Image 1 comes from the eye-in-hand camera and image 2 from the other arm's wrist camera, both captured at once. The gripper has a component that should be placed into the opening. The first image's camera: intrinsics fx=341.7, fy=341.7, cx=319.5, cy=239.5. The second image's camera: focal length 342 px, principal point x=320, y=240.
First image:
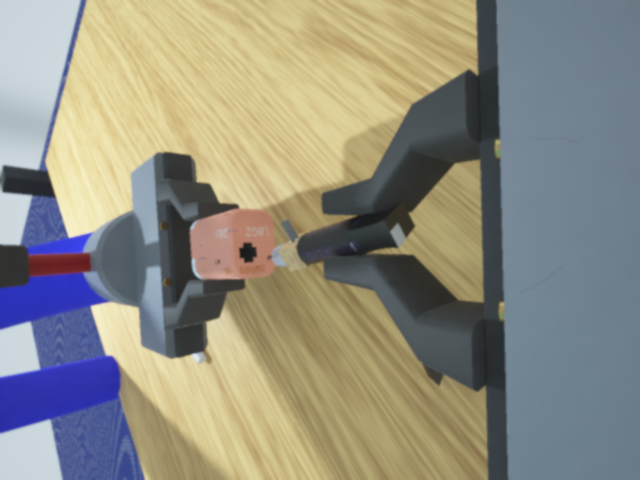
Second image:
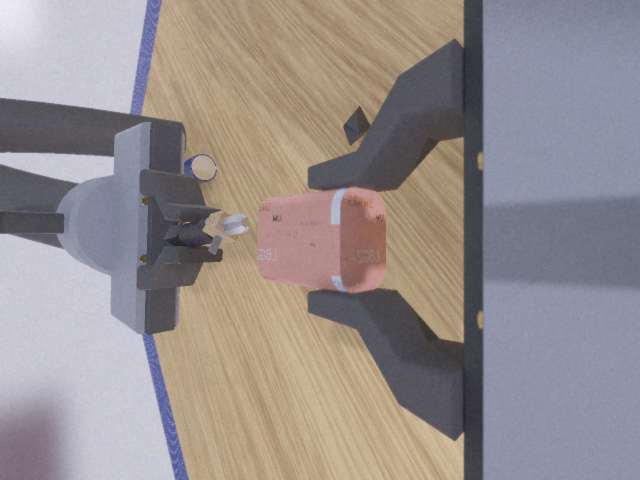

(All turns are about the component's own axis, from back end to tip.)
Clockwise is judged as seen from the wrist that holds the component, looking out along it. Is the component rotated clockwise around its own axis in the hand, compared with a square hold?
no
